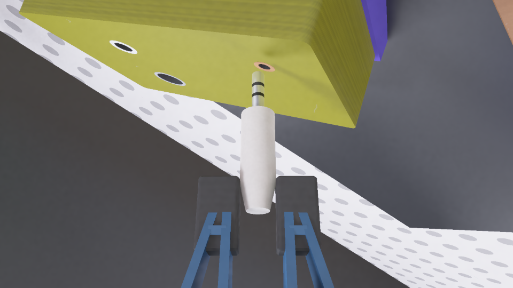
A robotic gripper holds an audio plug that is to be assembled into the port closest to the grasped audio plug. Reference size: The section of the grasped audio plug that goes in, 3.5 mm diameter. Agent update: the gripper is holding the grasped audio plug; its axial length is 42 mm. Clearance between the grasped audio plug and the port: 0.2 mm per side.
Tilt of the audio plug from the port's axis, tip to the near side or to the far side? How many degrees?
Far side, 20 degrees

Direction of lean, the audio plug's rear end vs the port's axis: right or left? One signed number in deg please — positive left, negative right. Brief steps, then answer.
Tip at [258, 73]
30 mm back along its center line: [257, 167]
If it were straight, that would be at [226, 170]
The difference has a component of 27.7 px right
At about 3.69 px/mm, that's 27.7 / 3.69 = 7.5 mm
Its rear end leans asin(7.5 / 30) = 14° that way, so its tip points left
=> -14

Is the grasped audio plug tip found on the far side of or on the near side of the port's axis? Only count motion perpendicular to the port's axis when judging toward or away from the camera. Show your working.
Tip at [258, 73], port at [264, 66]
Gap along the axis ≈ 4.9 mm
Pushed straight in, it lands at [263, 58]
Its miss has a component of 7.9 px to the near side
Scale that way ≈ 1.13 px/mm
Offset = 7.9 / 1.13 = 7.0 mm
=> Near side
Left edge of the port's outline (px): [258, 64]
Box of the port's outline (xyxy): [258, 63, 270, 69]
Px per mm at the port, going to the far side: 1.1
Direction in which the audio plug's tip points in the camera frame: [0.00, -0.90, 0.43]
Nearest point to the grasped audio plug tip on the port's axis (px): [259, 81]
